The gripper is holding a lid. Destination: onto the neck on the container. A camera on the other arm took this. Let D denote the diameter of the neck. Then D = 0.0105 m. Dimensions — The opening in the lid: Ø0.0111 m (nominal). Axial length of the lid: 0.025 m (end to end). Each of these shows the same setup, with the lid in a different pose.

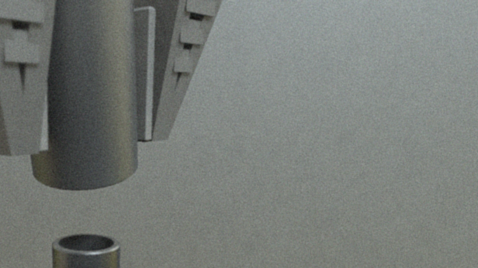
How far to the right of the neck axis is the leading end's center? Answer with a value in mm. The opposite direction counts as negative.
-0.1

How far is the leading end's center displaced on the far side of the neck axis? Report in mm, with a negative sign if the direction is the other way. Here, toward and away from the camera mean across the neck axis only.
1.9

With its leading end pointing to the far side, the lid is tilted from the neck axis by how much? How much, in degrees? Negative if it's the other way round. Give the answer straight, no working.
14.4

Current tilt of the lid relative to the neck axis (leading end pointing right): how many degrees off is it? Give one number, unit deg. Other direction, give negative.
4.4

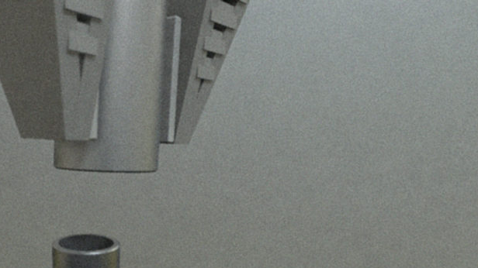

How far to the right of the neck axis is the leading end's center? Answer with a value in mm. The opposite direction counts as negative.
2.9

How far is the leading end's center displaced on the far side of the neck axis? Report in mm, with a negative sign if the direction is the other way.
2.9

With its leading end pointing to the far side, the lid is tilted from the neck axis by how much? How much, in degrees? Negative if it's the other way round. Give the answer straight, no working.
-5.3

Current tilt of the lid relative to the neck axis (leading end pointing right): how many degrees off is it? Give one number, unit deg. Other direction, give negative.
-1.9

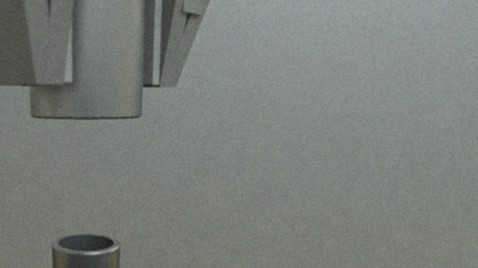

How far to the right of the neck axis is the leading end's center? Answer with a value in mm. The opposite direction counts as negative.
0.0

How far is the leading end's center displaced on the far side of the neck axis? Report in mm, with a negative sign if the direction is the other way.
0.0

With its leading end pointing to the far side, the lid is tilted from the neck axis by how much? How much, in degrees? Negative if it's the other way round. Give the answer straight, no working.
0.0

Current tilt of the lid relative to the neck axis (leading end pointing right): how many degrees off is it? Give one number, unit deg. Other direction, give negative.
0.0

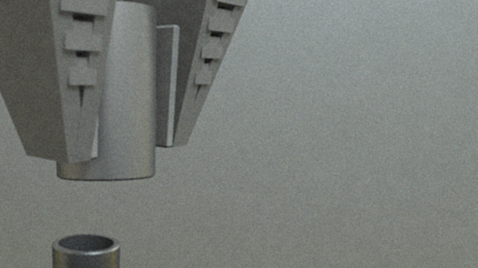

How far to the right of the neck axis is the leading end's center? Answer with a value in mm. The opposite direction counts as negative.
3.0

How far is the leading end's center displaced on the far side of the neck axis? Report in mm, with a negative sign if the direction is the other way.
6.8

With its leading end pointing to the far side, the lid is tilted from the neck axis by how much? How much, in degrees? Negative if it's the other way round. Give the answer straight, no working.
-4.0

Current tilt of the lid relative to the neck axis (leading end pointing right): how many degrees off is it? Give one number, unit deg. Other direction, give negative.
1.3

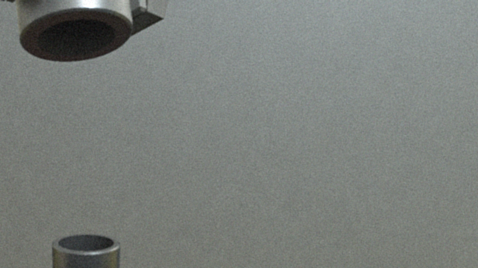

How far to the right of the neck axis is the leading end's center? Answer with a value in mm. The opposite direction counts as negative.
-1.3

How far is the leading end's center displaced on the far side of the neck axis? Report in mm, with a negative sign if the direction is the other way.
1.2

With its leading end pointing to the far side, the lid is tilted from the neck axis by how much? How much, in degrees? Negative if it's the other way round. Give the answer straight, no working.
-19.0

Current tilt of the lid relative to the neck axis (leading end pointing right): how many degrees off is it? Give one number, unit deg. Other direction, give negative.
6.0

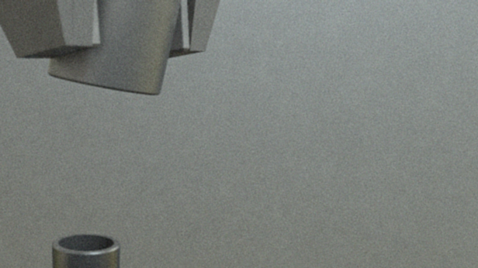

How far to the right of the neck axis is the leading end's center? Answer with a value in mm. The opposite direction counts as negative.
2.5

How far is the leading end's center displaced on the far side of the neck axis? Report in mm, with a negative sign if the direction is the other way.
-0.7

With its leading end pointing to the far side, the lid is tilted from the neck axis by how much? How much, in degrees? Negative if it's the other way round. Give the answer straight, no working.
4.6

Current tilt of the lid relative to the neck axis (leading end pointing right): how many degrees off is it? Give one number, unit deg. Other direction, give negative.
-10.0

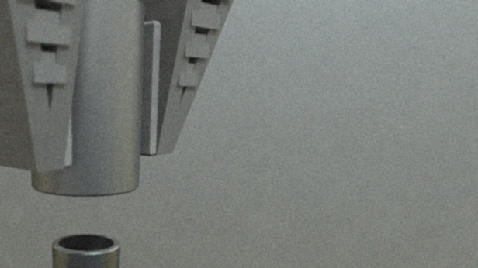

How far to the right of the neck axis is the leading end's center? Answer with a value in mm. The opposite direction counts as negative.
-0.1

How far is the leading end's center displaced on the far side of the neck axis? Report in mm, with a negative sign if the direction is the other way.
-0.2

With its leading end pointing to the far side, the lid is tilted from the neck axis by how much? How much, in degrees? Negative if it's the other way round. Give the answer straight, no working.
0.1

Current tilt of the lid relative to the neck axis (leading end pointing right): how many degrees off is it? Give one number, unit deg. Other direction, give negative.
0.0

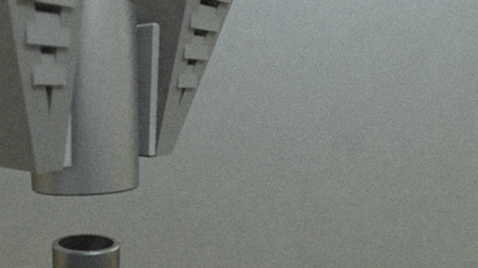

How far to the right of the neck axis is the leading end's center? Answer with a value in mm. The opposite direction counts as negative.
-0.1

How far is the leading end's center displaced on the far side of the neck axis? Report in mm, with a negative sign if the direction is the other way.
-0.2

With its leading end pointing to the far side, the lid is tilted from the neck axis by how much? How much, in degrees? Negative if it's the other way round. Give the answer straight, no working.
-2.9

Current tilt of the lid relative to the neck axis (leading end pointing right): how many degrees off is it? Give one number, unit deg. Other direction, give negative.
2.4
